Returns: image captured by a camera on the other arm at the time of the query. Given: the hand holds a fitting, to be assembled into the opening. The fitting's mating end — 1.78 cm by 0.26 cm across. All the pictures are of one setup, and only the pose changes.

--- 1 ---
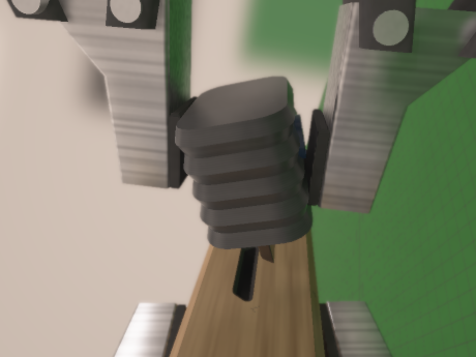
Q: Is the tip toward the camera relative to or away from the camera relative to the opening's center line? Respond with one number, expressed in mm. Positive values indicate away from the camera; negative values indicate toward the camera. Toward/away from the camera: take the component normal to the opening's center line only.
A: -4.4

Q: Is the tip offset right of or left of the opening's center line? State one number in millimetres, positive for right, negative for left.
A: 5.0

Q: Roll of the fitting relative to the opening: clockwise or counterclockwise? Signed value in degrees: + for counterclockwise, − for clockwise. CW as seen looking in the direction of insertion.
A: 0.0
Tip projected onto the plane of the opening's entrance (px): (268, 282)

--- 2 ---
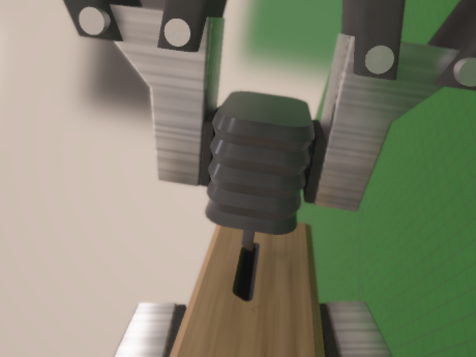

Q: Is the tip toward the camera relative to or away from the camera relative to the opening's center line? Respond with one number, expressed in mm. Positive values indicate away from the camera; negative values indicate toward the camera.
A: 4.0

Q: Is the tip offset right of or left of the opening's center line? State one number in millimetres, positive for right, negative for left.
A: 0.8

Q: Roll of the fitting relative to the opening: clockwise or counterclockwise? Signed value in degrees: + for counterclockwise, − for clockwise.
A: 0.3
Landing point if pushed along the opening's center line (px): (250, 257)

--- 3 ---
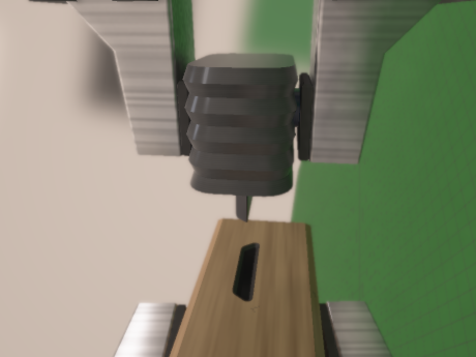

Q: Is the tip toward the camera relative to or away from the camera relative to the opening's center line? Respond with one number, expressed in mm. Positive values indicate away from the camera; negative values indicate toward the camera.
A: 0.0

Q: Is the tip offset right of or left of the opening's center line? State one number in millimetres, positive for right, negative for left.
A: 0.0

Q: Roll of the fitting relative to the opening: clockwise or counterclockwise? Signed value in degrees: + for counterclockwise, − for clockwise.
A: 0.0
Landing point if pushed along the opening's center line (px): (246, 268)

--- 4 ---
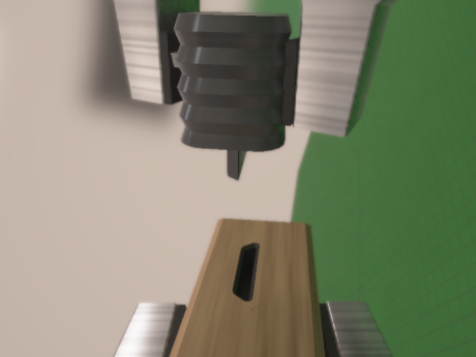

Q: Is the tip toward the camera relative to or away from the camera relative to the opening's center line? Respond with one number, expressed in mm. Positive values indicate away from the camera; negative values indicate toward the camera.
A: 2.4

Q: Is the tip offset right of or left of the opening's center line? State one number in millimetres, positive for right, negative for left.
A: -1.7

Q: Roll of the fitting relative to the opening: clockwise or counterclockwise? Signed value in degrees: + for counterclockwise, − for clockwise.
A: 0.1
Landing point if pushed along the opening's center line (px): (239, 261)

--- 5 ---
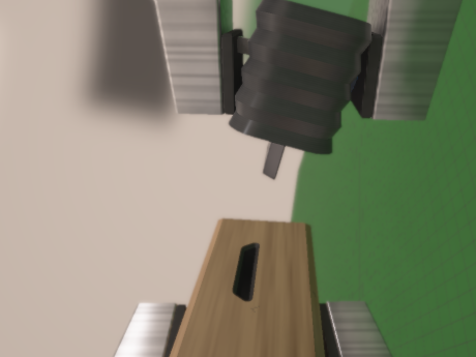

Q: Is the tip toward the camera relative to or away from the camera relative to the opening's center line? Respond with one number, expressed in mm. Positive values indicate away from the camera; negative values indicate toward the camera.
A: 0.3

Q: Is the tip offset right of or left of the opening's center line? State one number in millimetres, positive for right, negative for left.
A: 5.0

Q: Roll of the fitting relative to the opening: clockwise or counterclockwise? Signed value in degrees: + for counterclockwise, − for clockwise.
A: 0.0
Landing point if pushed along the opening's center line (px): (268, 267)

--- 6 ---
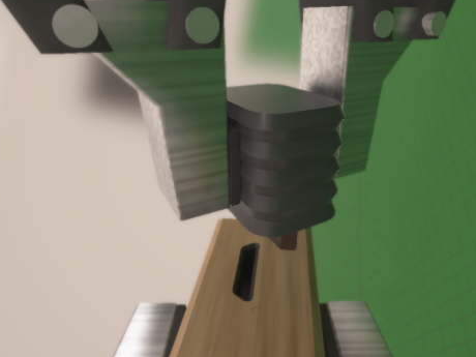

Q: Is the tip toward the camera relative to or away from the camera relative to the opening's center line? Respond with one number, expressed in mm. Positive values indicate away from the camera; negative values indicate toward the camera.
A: -1.3

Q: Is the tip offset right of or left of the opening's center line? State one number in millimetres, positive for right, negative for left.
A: 4.7

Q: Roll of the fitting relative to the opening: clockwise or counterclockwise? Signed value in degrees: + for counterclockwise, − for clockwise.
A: 34.8
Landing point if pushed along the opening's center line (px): (266, 272)
